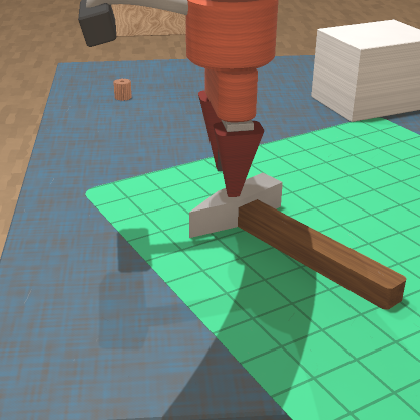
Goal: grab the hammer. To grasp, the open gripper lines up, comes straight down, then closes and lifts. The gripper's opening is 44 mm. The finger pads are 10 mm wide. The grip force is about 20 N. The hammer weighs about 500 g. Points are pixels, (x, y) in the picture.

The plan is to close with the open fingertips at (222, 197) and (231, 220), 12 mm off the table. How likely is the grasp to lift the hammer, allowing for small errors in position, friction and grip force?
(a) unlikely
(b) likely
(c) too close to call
b
